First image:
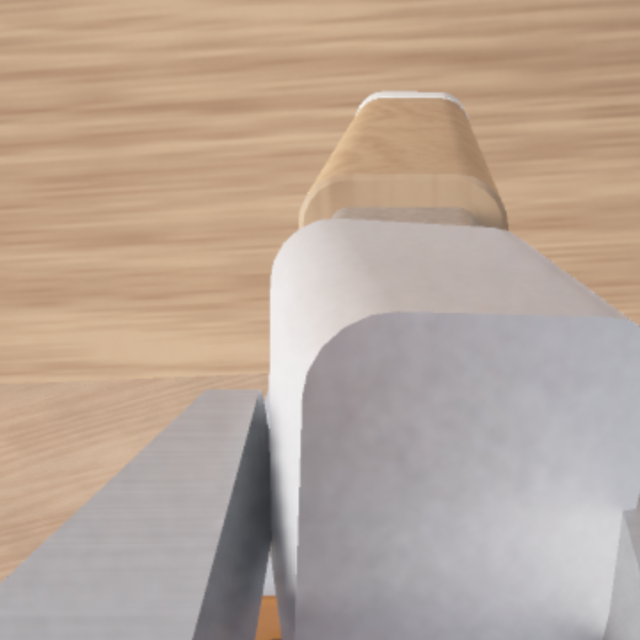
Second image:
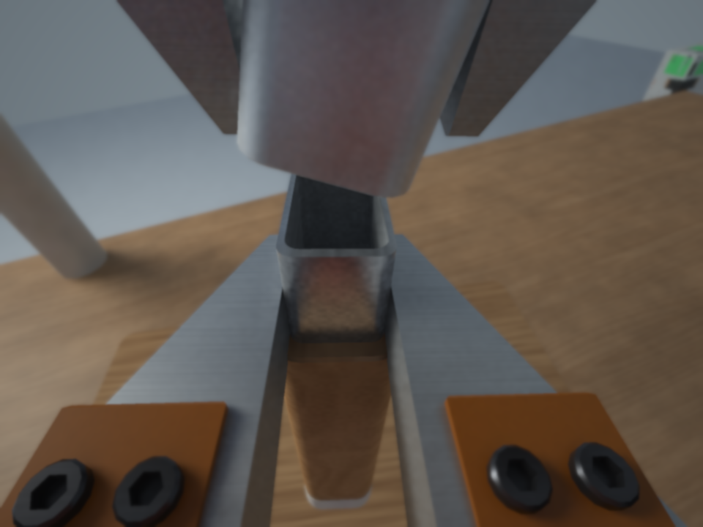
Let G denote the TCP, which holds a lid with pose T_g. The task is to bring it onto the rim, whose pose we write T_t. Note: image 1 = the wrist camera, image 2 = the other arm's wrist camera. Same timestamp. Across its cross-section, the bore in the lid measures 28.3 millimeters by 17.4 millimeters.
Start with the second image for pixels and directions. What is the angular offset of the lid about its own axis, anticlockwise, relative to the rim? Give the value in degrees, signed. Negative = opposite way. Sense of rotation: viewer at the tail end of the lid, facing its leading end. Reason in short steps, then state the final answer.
Across its leading end, its midline runs from (264, 111) to (404, 152)
Matched to the rim, that would run from (262, 114) to (403, 149)
So it's rolled about 6° clockwise
Final answer: -6

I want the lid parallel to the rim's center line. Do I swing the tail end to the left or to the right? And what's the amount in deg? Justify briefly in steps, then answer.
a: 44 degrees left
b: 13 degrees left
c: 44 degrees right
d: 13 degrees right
Leading end at (336, 132)
10 mm back along its center line: (353, 58)
If it were straight, that would be at (335, 55)
The difference has a component of 17.8 px to the right
At about 7.61 px/mm, that's 17.8 / 7.61 = 2.3 mm
Its tail end leans asin(2.3 / 10) = 13° that way, so its leading end points to the left
Final answer: b

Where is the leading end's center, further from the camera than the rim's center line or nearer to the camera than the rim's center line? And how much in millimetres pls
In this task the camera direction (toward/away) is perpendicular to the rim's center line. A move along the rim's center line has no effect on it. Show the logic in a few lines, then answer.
The second image: leading end at (336, 132), rim at (336, 201)
The first image: leading end at (399, 415), rim at (402, 395)
Let g be the gap along the axis, d the offset away from the second image's camera, and s the offset to the right in the second image
s ≈ 0.0 mm
In the second image it looks 10.3 mm out along the axis: 0.85 g + 0.52 d = 10.3
In the first image it looks 1.8 mm out along the axis: 0.42 g - 0.91 d - 0.06 s = 1.8
Solving: g = 10.4 mm, d = 2.8 mm
Final answer: 2.8 mm further

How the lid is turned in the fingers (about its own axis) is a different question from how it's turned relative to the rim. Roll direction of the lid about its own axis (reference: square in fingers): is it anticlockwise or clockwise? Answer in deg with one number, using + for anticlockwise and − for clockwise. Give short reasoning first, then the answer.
Across its leading end, its midline runs from (264, 111) to (404, 152)
Square in the fingers, that would run from (262, 114) to (403, 149)
So it's rolled about 6° clockwise
Final answer: -6
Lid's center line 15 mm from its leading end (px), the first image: (443, 507)
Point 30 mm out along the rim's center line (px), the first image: (392, 585)
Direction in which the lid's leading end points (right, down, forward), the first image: [-0.27, -0.47, 0.84]
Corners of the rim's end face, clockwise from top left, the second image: (292, 163), (379, 164), (399, 256), (273, 257)
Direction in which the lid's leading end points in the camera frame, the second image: [-0.26, 0.72, 0.64]
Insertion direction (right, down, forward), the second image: [-0.02, 0.74, 0.67]
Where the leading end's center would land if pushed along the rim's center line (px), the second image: (336, 193)
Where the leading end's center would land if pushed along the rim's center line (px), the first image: (401, 368)
